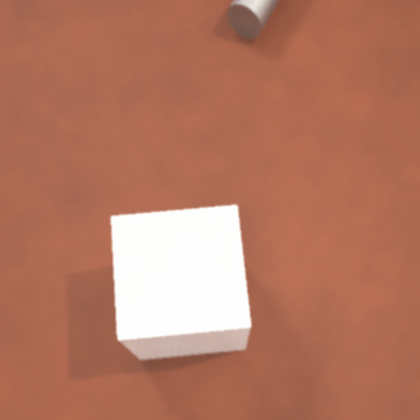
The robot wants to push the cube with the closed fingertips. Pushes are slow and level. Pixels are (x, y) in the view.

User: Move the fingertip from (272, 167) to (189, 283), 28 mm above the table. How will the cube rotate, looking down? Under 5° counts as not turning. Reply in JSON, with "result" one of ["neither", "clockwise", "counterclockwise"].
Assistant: {"result": "clockwise"}
